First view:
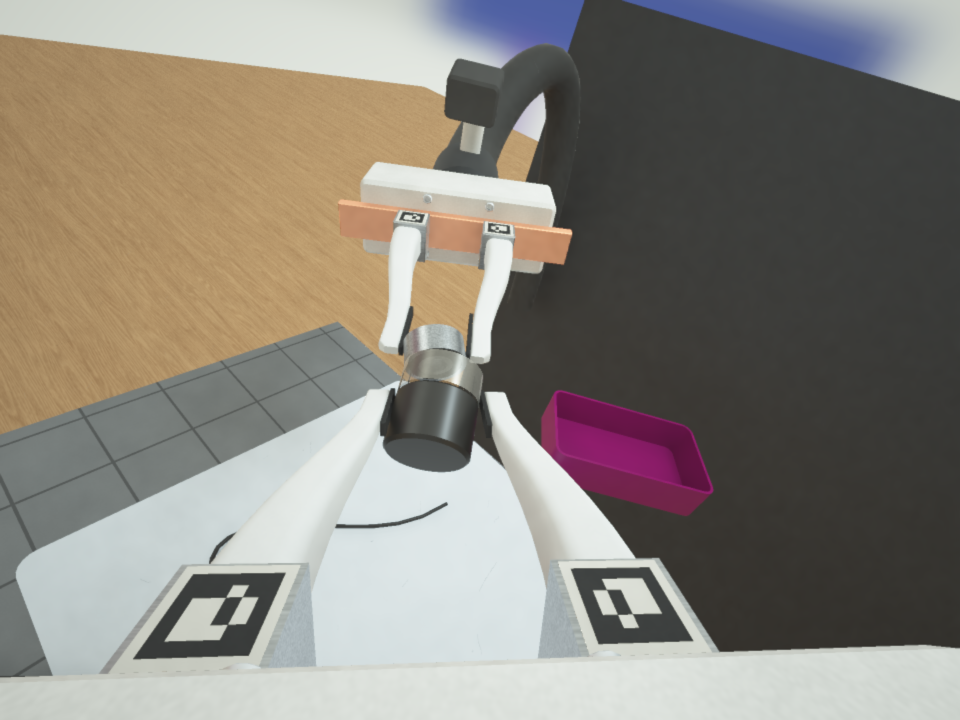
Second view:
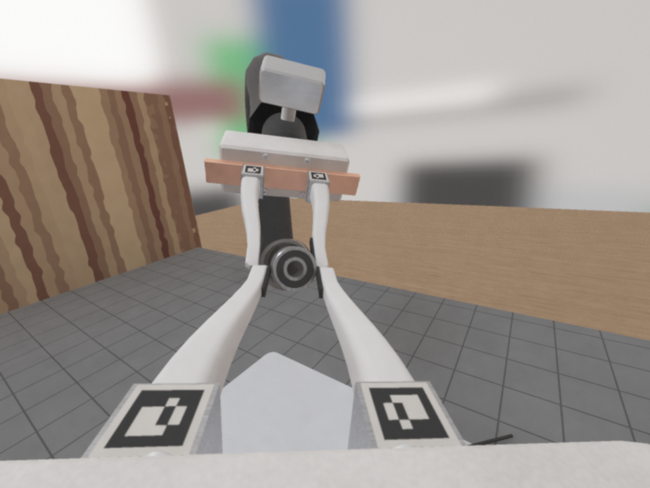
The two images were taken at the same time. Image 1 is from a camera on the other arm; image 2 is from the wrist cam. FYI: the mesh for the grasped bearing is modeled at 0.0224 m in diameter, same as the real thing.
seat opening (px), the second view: [285, 264]
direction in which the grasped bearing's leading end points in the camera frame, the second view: [-0.30, -0.01, 0.96]
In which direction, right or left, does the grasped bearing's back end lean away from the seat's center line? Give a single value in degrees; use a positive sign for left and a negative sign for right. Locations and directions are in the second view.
-15
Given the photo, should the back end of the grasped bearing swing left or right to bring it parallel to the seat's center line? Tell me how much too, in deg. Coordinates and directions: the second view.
left, 15 deg
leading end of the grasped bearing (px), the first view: [435, 365]
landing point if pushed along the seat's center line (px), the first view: [434, 372]
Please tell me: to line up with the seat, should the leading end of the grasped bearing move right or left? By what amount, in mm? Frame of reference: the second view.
left, 3.4 mm
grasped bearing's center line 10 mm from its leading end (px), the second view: [295, 268]
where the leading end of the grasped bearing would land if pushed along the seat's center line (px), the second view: [291, 266]
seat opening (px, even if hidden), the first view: [443, 372]
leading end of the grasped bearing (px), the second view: [291, 267]
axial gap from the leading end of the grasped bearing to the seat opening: 3.1 mm
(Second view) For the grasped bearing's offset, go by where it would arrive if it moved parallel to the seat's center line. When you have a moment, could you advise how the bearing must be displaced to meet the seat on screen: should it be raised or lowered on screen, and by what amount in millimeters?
Raised, 1.1 mm
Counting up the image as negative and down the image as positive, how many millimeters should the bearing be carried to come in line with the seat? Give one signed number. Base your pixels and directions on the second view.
-1.1 mm
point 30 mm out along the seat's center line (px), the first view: [457, 309]
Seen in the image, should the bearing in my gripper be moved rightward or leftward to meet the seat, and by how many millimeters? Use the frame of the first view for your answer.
Rightward, 3.3 mm
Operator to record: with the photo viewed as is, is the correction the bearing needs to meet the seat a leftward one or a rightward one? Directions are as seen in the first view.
Rightward
